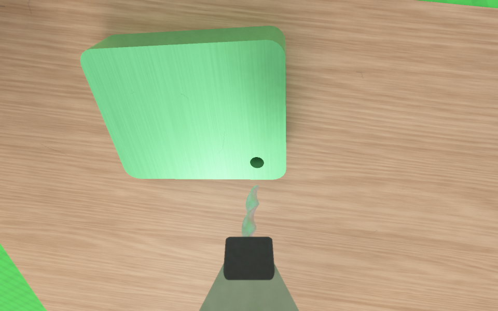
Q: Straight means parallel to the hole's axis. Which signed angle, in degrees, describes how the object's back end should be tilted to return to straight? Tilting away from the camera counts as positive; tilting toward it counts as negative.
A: +5.7°

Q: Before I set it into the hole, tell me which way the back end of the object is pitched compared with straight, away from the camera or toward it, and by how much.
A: Toward the camera by 5.7°

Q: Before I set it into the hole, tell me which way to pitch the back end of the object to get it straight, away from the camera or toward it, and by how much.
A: Away from the camera by 5.7°
